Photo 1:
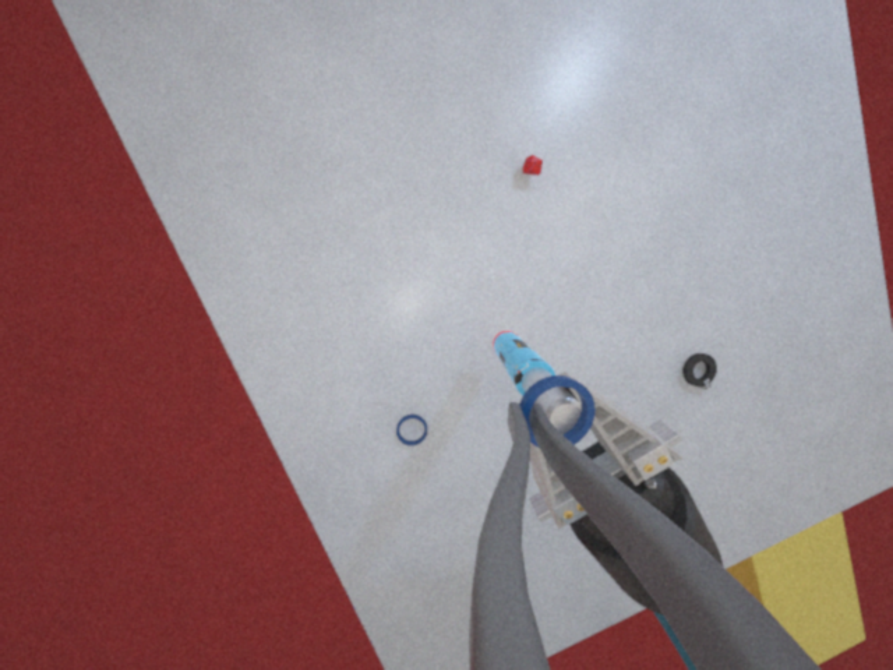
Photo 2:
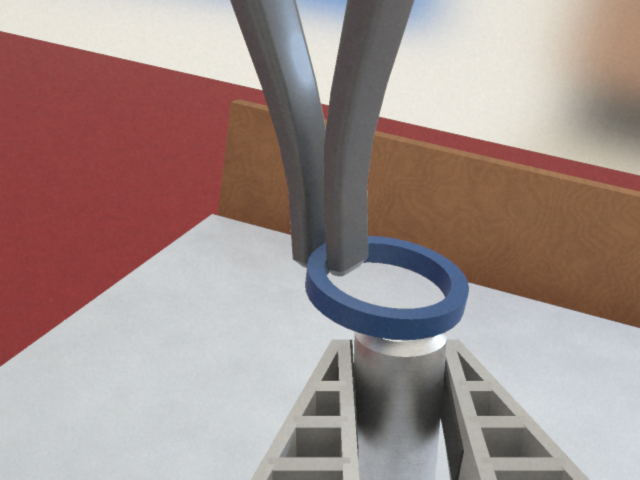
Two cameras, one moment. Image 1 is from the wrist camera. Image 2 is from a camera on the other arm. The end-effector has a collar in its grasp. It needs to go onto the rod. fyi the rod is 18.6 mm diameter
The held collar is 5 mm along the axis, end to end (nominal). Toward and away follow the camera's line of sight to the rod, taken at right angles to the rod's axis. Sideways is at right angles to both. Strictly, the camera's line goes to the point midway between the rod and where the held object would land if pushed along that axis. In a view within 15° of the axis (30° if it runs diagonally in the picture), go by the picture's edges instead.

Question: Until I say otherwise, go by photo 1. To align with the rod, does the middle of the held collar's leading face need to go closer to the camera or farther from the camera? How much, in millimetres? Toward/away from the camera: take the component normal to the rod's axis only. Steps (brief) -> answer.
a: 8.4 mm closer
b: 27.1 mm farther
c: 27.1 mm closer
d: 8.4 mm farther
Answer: Photo 1: leading end at (553, 410), rod at (566, 418)
Photo 2: leading end at (384, 293), rod at (400, 323)
Let g be the gap along the axis, d the offset away from photo 1's camera, and s the offset to the right in photo 1
s ≈ -2.4 mm
In photo 1 it looks -5.7 mm out along the axis: 0.55 g + 0.84 d + 0.01 s = -5.7
In photo 2 it looks 6.0 mm out along the axis: 0.87 g - 0.48 d + 0.09 s = 6.0
Solving: g = 2.5 mm, d = -8.4 mm
Answer: d
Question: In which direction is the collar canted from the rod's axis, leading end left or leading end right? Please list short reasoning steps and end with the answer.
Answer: Leading end at (553, 410)
10 mm back along its center line: (564, 421)
If it were straight, that would be at (561, 421)
The difference has a component of 2.7 px right
At about 2.44 px/mm, that's 2.7 / 2.44 = 1.1 mm
Its back end leans asin(1.1 / 10) = 6° that way, so its leading end points left
Answer: left
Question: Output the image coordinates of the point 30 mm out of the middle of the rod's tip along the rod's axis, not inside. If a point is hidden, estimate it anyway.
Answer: (598, 458)
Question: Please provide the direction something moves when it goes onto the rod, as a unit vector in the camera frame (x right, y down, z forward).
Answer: [0.01, -0.20, 0.98]
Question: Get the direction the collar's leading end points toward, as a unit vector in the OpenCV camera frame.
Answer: [-0.13, -0.20, 0.97]
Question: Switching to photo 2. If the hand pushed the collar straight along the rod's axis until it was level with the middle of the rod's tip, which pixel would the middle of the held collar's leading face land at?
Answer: (383, 304)
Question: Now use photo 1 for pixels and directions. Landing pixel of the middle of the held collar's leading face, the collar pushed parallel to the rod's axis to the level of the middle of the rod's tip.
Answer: (551, 408)
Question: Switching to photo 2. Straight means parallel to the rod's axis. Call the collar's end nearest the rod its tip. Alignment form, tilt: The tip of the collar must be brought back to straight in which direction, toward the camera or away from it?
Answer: The tip must be brought back 4° toward the camera.
